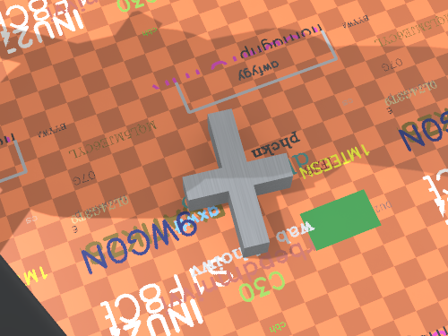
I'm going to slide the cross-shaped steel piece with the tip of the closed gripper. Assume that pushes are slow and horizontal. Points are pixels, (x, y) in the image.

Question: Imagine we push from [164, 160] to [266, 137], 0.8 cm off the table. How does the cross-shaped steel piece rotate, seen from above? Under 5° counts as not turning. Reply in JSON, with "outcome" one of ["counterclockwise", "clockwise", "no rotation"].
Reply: {"outcome": "clockwise"}
